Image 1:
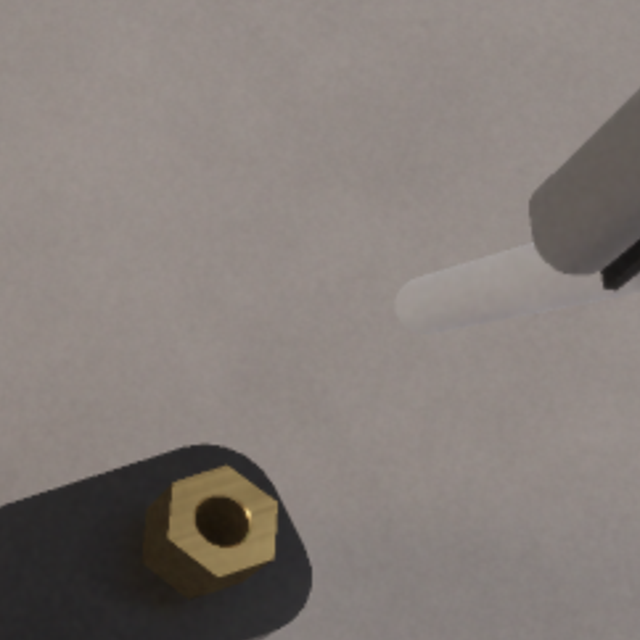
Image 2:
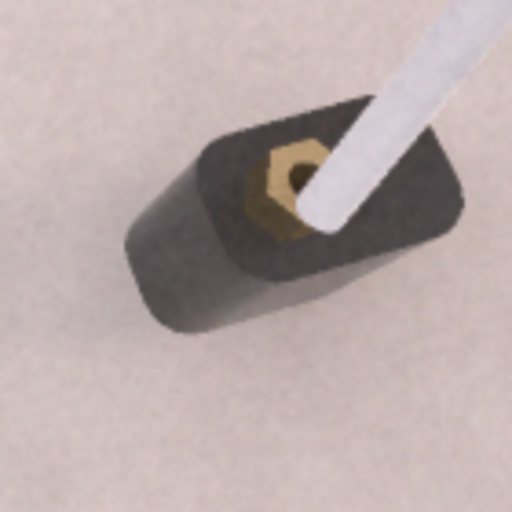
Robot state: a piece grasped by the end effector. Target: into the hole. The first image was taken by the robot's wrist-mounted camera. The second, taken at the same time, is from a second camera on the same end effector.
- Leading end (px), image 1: [426, 305]
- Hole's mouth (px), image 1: [223, 520]
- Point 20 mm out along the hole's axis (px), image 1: [287, 464]
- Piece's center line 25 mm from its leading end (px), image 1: [526, 280]
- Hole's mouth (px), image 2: [310, 181]
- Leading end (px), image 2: [319, 211]
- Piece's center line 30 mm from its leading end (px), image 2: [450, 49]
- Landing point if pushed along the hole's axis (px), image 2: [237, 267]
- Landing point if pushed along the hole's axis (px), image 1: [311, 410]
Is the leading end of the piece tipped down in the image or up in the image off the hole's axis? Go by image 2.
Down
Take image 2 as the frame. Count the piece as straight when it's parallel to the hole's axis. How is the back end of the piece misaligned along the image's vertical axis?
Tilted up
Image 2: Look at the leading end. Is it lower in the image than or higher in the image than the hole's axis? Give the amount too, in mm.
Lower, 13.3 mm
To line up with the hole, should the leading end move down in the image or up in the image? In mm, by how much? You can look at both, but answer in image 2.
Up, 13.3 mm
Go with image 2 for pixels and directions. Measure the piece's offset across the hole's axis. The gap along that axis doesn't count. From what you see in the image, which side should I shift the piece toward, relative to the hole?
The right
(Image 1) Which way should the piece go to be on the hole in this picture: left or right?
left
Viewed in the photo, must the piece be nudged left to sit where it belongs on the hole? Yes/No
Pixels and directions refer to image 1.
Yes
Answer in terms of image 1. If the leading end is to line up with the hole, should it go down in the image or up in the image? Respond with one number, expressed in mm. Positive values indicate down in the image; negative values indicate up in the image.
13.9
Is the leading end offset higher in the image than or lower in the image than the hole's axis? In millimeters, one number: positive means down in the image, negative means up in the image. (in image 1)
-13.9
